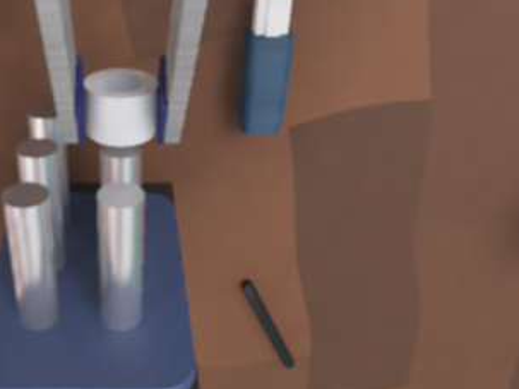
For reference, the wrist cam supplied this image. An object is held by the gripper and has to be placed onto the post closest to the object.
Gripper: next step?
It's lined up and straight, so slide it straight on.
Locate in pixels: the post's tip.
(120, 147)
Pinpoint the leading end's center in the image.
(120, 129)
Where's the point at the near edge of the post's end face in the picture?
(120, 158)
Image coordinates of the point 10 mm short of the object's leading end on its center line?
(120, 99)
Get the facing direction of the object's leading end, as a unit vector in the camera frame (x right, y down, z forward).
[0.01, 0.82, 0.57]
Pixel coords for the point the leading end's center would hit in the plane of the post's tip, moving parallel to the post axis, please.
(120, 148)
